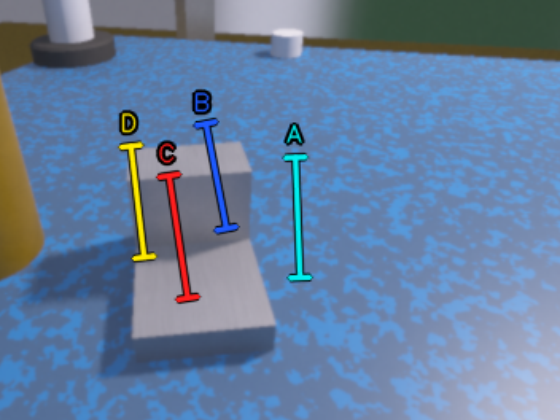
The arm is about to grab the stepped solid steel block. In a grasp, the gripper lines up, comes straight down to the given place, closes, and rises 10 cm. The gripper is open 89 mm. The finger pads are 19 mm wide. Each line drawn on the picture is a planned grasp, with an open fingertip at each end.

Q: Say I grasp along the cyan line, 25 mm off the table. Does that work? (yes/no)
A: no
